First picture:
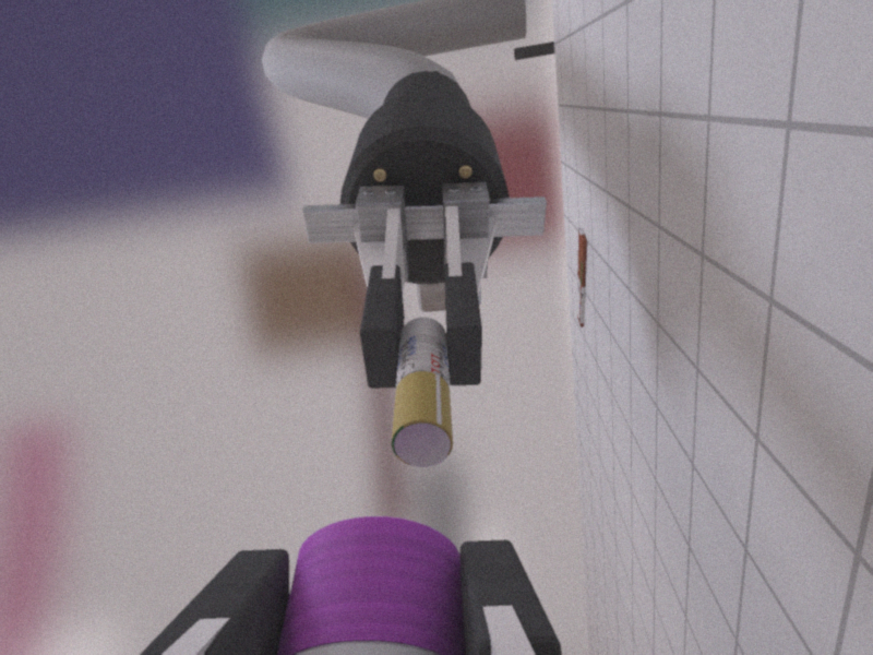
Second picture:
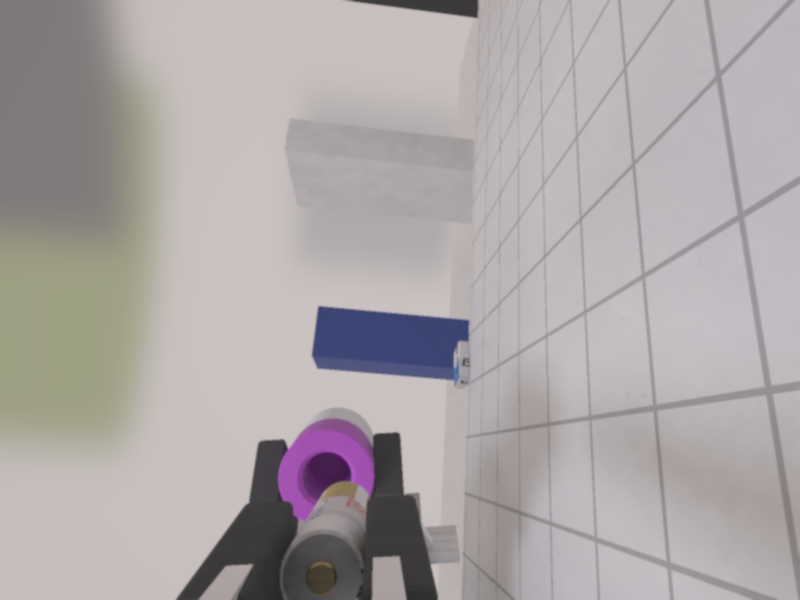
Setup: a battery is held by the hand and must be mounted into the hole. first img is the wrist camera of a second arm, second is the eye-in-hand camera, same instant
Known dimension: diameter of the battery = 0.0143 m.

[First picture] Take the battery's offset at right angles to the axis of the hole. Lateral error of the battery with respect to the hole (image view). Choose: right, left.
Right
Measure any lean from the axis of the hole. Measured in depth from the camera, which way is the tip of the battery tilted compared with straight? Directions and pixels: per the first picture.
Toward the camera
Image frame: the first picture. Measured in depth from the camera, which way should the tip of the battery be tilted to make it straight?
Away from the camera
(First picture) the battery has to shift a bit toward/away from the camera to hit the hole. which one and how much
away, 1 mm
